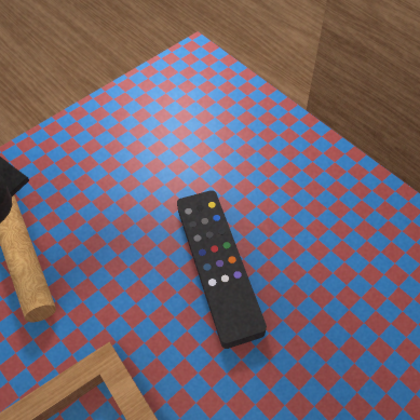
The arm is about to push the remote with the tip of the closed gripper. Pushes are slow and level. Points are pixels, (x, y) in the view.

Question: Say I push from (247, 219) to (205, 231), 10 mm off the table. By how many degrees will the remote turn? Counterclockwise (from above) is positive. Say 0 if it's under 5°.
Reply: 17
